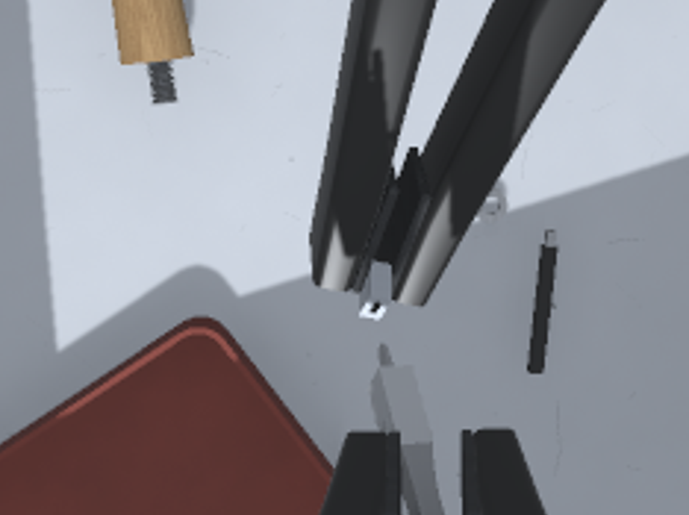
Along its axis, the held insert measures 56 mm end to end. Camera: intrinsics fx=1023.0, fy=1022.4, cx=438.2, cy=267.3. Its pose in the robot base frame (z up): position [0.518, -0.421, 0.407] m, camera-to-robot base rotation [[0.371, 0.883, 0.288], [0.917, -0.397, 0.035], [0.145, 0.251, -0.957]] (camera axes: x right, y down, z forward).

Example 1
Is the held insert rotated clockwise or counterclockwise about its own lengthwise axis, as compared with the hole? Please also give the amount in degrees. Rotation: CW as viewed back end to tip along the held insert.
Can't tell exactly from this view: probably between 6.0° clockwise and 53.0° counterclockwise. I'd look again from closer, or from another side.
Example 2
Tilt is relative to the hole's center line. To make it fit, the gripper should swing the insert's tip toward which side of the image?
Right
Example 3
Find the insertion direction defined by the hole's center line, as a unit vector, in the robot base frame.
[-0.57, 0.33, -0.76]
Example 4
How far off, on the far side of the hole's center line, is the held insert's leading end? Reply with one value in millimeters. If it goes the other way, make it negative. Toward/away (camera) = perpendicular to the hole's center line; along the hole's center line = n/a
1.1
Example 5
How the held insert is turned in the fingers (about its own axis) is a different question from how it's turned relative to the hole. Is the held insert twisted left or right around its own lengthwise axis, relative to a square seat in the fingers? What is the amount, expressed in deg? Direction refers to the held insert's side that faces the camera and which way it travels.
Hard to tell from this view: probably between 5.0° left and 54.0° right. A closer look or another angle would help.
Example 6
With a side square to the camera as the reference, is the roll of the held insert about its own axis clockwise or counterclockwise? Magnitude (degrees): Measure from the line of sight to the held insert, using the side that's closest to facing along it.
Unclear from this view: somewhere between 73.0° clockwise and 14.0° clockwise. A closer look or another angle would help.
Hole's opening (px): (375, 307)
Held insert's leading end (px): (381, 345)
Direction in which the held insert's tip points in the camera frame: [-0.25, -0.80, 0.54]
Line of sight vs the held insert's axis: 60.3°
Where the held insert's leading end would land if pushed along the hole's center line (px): (381, 311)
